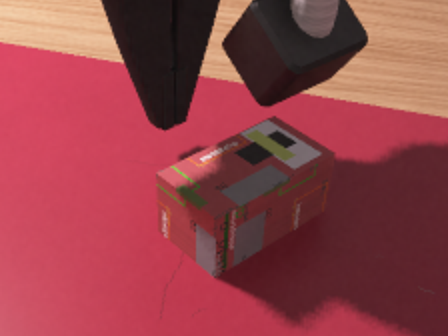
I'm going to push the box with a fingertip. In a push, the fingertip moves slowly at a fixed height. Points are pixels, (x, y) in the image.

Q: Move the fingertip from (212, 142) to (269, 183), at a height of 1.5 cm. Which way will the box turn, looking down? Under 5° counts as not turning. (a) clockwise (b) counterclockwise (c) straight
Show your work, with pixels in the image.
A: In the image, it goes mostly right.
The center of mass is at (245, 192).
The push's line passes above the center of mass.
Pushing right, above the center of mass, turns it clockwise.
Answer: a
